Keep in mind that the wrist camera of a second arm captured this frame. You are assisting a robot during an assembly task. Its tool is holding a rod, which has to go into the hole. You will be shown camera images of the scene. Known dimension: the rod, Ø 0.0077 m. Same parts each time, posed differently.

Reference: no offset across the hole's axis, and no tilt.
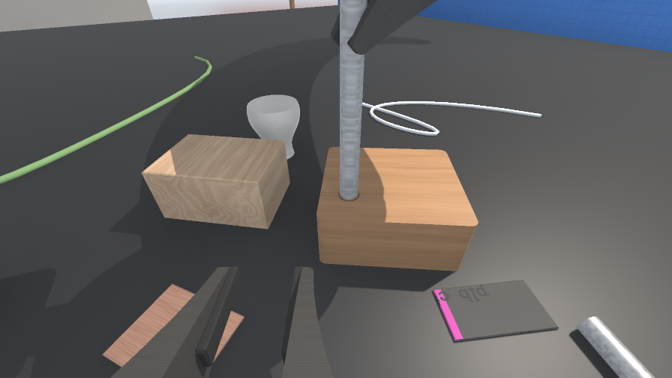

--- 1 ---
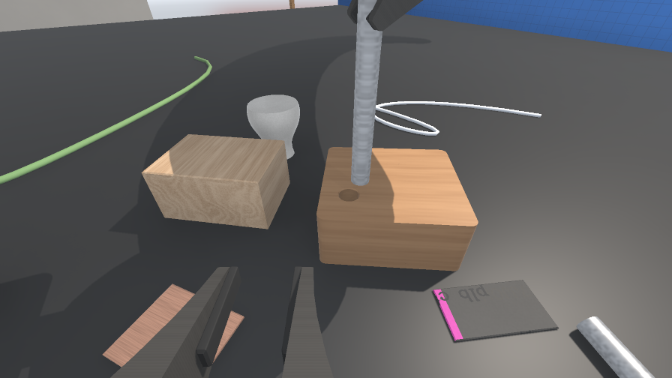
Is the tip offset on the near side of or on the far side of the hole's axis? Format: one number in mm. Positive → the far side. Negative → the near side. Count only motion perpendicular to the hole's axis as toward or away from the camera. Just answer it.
+2.4
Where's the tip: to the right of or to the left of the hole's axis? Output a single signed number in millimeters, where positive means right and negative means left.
+4.6
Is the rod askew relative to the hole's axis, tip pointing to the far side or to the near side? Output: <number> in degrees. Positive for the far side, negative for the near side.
+1
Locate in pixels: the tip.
(360, 180)

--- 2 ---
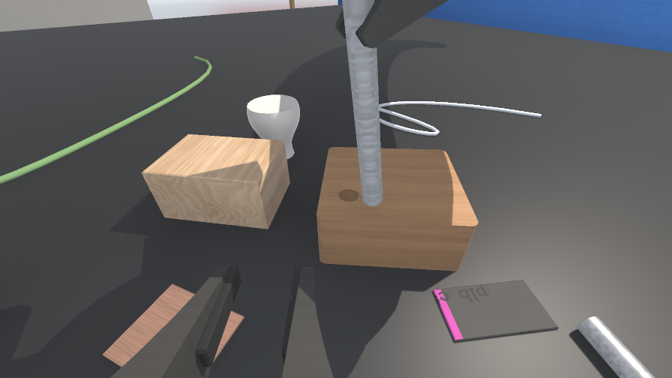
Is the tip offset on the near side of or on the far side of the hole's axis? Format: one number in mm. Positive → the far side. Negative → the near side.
-9.4
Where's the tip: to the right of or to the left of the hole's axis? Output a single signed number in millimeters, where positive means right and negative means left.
+10.0
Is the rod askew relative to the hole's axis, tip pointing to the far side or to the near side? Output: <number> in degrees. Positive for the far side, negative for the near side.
+4
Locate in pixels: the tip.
(372, 199)

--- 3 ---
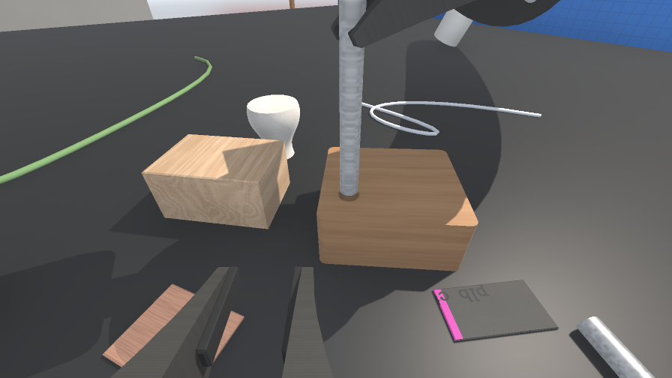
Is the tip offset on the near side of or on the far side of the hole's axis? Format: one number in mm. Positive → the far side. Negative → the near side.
0.0
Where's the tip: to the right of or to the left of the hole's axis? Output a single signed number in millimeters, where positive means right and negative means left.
0.0
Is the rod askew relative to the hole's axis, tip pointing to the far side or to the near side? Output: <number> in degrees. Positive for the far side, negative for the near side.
0
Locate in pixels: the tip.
(348, 190)

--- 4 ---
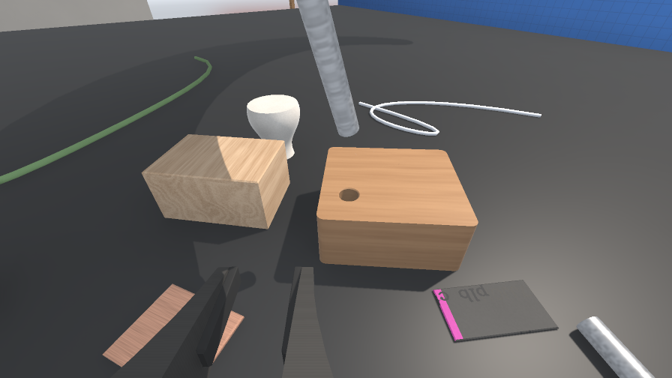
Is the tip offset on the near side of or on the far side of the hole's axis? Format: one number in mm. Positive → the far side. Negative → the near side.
-2.5
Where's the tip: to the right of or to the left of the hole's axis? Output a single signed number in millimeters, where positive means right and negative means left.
-0.6
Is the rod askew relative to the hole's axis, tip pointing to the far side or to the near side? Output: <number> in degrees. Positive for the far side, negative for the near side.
+11
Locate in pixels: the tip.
(348, 129)

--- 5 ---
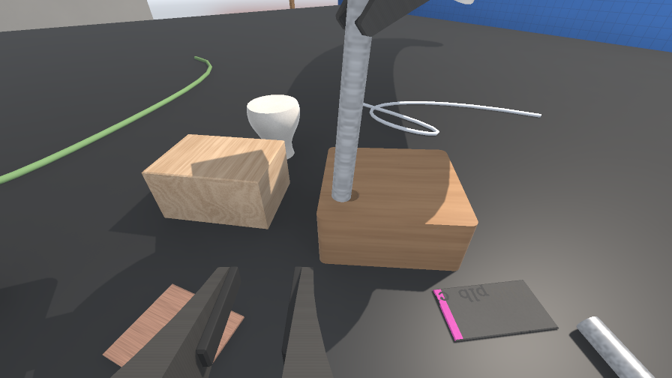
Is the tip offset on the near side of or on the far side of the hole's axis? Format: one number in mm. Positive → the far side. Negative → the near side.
-8.5
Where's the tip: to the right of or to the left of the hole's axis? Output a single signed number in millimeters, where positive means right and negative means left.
-3.1
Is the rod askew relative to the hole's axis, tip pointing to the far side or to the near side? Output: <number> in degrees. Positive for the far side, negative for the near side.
-3
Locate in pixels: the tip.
(341, 196)
